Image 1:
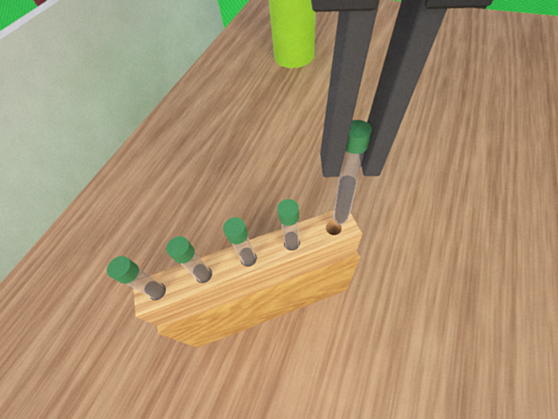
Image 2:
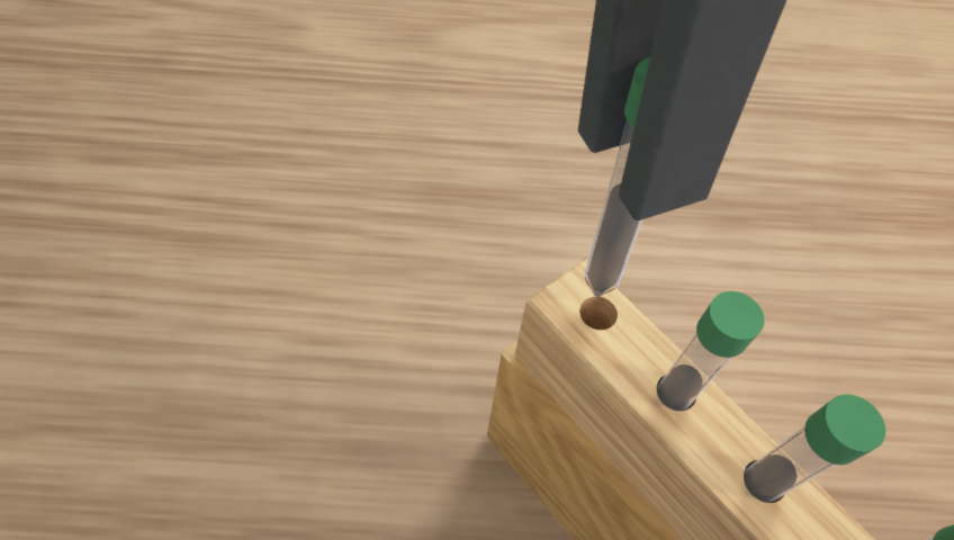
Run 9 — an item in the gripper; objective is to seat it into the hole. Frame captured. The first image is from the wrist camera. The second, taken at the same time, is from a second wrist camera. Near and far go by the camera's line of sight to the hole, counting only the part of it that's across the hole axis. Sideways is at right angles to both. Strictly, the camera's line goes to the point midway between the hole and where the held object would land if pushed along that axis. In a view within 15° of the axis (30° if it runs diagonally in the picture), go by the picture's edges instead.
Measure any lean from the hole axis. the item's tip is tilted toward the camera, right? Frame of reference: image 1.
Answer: yes
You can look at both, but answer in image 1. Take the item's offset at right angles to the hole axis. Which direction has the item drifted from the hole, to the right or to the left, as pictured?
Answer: It has drifted to the right.
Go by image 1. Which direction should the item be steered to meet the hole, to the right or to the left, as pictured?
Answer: It should be steered to the left.
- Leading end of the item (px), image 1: (339, 223)
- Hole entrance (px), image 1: (333, 228)
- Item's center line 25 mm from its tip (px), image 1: (343, 203)
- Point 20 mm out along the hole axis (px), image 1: (336, 214)
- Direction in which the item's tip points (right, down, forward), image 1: [0.07, 0.55, 0.83]
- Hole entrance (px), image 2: (598, 313)
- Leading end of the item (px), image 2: (597, 292)
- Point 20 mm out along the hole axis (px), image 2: (612, 279)
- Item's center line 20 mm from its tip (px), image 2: (608, 257)
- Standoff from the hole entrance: 6.1 mm
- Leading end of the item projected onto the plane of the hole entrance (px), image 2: (593, 302)
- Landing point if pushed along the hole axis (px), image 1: (339, 227)
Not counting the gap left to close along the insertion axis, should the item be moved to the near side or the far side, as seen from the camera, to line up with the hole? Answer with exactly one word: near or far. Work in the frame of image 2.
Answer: near
